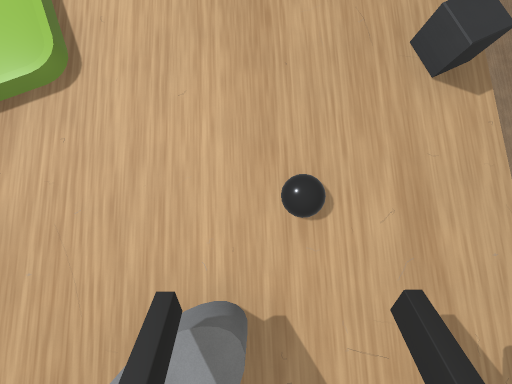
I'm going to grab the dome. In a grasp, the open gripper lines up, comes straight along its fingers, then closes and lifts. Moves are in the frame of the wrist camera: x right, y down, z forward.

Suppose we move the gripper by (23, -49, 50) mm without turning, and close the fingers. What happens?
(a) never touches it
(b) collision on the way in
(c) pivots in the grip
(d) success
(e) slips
e
